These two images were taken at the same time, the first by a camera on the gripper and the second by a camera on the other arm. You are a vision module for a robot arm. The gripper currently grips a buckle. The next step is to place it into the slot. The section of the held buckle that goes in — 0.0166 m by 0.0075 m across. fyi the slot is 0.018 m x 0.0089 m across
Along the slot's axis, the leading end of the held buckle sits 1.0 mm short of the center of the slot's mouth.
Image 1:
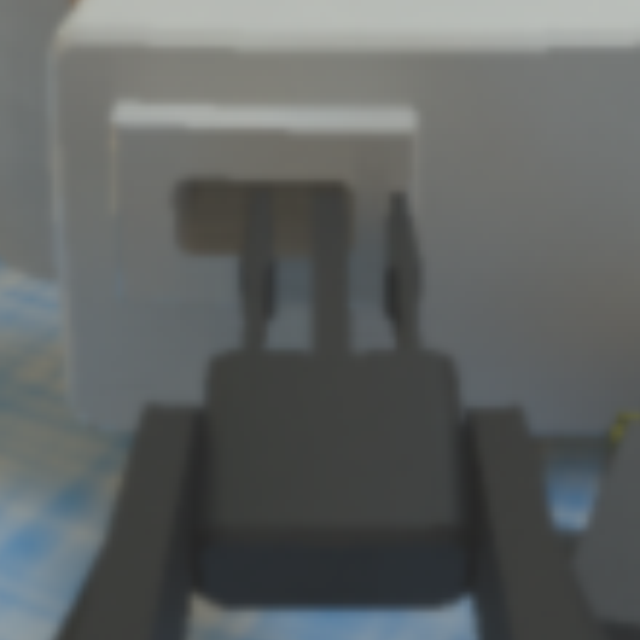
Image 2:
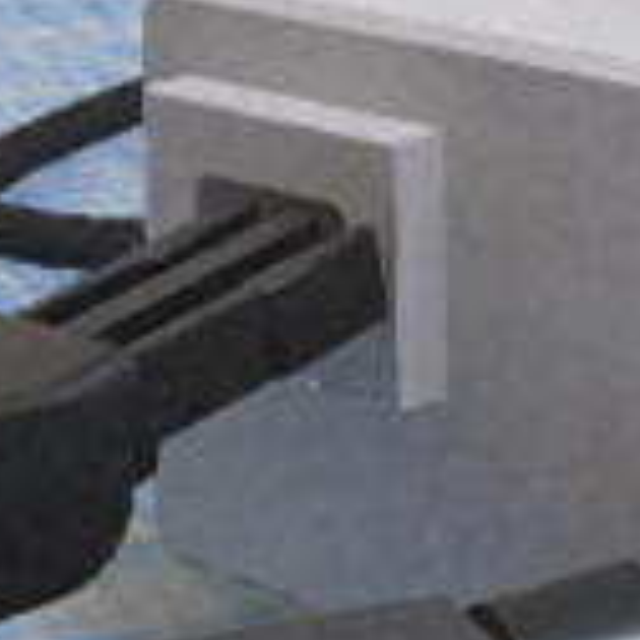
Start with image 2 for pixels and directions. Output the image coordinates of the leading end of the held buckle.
(315, 256)
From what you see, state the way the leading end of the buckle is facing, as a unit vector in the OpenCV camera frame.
[0.62, -0.27, 0.74]
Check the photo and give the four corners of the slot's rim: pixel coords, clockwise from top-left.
(194, 170), (345, 206), (347, 320), (196, 279)
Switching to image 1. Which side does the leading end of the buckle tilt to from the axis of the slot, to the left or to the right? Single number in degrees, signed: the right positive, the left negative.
-1
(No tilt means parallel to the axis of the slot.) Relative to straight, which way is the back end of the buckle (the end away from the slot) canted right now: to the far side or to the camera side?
Far side
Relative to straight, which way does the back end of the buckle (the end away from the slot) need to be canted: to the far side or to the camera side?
Camera side
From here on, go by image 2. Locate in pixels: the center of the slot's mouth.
(269, 243)
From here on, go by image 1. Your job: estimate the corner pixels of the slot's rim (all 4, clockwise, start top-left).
(172, 176), (354, 181), (353, 259), (174, 254)
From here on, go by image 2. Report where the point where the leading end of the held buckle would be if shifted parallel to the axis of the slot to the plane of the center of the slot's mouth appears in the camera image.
(325, 253)
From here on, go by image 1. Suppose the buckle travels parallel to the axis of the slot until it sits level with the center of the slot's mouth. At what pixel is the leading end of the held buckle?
(329, 217)
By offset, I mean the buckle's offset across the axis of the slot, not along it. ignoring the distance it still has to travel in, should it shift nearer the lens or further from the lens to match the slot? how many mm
further from the lens, 0.8 mm
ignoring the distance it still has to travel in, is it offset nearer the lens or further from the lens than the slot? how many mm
nearer the lens, 0.8 mm
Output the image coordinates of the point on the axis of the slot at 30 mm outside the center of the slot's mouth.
(243, 379)
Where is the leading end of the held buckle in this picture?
(329, 221)
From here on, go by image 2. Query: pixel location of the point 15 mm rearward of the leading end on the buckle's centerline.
(165, 335)
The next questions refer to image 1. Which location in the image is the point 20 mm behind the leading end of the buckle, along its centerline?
(331, 355)
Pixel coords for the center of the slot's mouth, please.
(263, 219)
